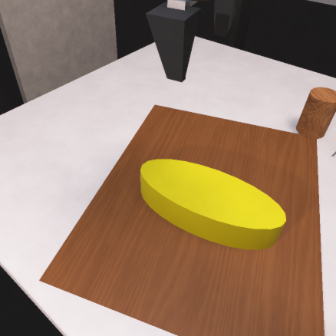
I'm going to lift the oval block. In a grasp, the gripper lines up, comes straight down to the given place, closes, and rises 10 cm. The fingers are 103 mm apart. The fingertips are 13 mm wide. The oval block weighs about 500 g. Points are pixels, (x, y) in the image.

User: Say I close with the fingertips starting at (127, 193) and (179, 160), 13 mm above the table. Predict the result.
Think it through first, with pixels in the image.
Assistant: Way in: clear.
The fingers overlap it by 30 mm from their tips.
They meet a corner or a slope.
That's too steep for friction to hold.
Answer: It slips out as the fingers close.
